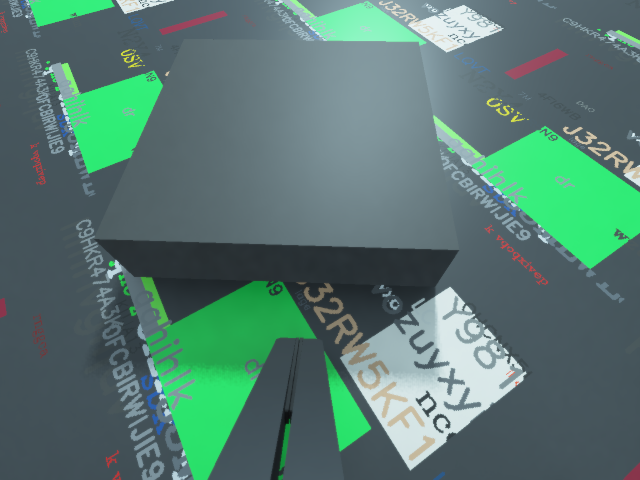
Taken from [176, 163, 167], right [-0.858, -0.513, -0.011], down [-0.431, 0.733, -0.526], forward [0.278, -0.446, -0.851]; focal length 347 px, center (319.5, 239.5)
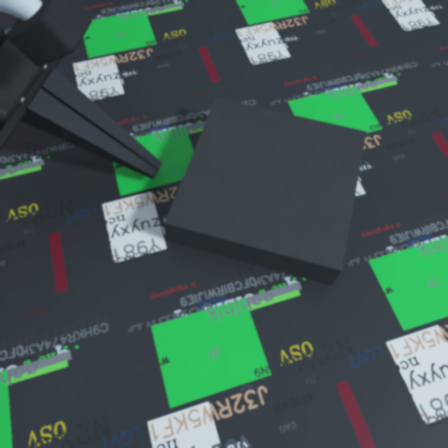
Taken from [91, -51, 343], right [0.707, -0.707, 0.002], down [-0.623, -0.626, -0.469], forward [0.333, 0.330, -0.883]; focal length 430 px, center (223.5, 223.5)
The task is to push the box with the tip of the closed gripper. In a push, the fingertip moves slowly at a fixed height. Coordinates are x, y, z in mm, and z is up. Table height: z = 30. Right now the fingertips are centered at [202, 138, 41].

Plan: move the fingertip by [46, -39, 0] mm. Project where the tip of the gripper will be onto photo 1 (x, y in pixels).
[260, 214]

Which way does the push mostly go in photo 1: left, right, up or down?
up

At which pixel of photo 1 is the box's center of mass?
[292, 145]

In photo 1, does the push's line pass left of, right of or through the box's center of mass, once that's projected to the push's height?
Left of it

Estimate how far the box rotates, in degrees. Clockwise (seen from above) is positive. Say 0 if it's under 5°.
7

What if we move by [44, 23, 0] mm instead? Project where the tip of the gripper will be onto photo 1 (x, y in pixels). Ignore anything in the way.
[165, 333]
